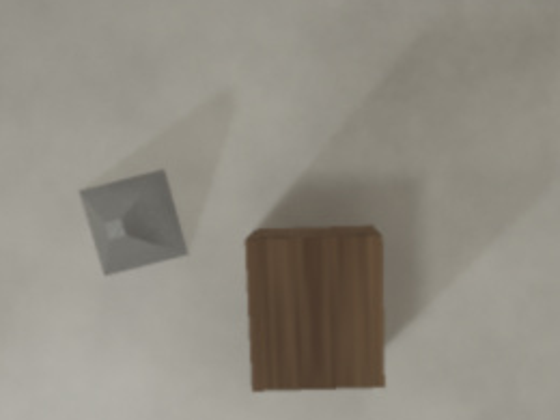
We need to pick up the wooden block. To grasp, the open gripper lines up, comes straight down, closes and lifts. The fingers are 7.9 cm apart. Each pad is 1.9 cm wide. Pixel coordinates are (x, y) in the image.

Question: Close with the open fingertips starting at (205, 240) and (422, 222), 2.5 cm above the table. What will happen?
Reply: It's held firmly, and lifts cleanly.
